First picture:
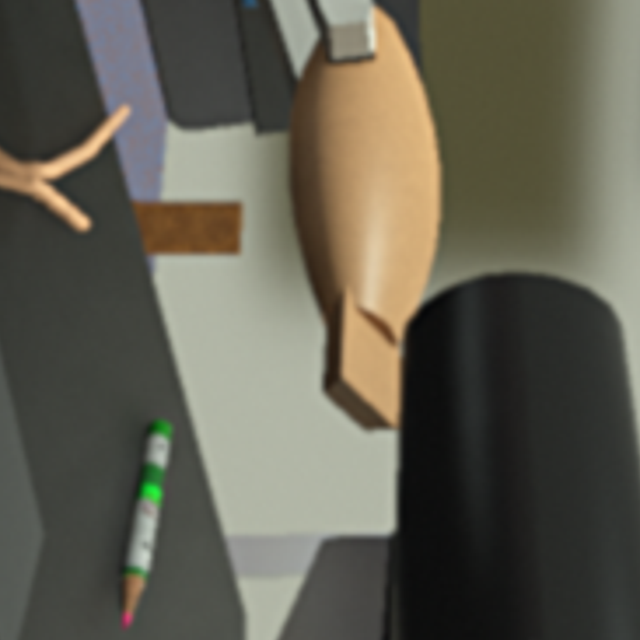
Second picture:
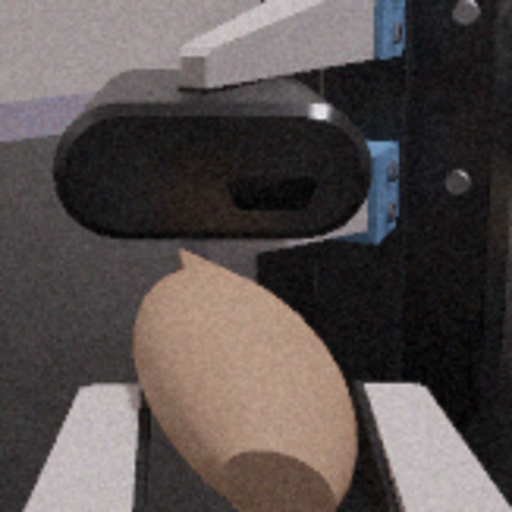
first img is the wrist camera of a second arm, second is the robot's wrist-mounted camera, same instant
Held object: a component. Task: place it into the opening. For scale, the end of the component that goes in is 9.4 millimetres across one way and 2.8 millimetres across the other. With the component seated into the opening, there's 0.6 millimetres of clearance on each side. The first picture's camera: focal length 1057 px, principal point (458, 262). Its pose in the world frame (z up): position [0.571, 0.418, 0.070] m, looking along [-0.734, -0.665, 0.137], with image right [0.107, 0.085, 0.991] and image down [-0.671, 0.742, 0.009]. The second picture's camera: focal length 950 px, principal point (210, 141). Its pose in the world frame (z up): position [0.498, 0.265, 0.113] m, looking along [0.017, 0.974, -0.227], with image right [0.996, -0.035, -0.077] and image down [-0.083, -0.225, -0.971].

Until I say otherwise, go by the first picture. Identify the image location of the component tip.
(357, 409)

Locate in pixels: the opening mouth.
(477, 362)

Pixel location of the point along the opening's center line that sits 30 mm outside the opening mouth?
(469, 109)

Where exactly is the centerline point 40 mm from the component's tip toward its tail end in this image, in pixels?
(369, 76)

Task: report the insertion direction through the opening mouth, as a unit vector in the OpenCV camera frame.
[0.01, 0.74, -0.67]

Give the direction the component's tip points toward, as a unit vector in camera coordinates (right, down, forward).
[0.03, 0.78, -0.62]

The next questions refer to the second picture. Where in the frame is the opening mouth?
(271, 194)

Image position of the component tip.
(210, 274)

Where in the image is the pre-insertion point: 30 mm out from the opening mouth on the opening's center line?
(304, 268)

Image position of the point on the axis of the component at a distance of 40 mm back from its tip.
(262, 439)

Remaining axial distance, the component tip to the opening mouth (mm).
0.5 mm

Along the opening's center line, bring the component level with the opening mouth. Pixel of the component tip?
(210, 273)

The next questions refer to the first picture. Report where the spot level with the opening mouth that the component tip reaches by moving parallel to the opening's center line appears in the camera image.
(357, 413)

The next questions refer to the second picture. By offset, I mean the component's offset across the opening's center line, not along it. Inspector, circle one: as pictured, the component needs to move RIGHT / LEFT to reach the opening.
Right

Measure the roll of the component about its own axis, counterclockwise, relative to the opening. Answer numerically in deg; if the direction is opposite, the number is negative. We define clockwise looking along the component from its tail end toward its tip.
-27

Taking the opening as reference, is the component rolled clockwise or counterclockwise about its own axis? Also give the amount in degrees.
Clockwise, 27°

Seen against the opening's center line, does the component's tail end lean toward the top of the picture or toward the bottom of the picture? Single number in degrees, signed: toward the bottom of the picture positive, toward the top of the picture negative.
1

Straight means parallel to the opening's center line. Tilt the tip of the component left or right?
Right

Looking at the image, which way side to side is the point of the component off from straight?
Left

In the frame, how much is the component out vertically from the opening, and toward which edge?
9.4 mm, toward the bottom edge
